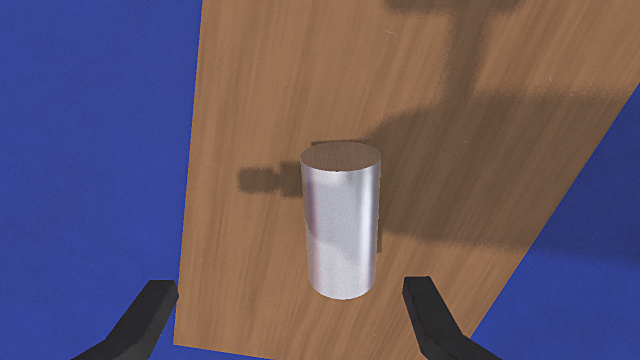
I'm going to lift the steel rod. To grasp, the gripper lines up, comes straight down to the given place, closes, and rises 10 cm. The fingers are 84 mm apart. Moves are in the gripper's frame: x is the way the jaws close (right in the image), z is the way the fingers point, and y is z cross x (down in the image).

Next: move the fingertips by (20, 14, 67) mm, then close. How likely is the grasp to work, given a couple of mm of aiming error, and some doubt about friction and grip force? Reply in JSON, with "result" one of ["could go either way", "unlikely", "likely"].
{"result": "likely"}
